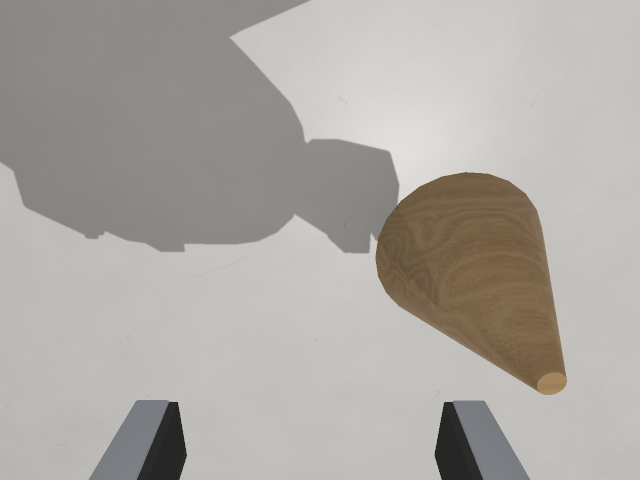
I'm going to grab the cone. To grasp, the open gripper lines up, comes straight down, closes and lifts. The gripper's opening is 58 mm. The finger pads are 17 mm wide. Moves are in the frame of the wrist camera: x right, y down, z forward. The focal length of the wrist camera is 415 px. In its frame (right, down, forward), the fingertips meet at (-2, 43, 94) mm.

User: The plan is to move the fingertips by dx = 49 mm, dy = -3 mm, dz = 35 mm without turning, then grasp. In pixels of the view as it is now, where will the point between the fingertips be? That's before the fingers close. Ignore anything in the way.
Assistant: (471, 368)

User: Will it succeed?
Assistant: No

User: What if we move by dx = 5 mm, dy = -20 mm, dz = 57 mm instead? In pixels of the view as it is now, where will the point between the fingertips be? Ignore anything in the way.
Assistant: (328, 301)

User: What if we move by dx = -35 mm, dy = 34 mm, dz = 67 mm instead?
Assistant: (224, 437)
